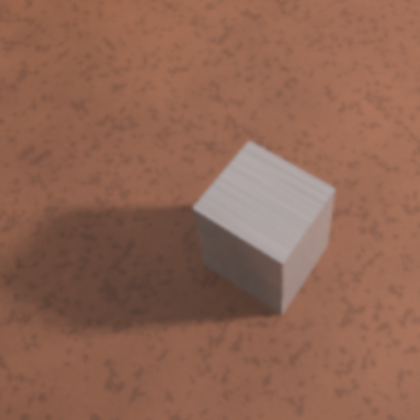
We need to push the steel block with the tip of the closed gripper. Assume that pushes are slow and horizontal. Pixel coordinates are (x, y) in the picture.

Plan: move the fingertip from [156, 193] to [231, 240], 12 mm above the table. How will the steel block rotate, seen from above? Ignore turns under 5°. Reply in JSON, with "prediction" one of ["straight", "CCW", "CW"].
{"prediction": "CCW"}
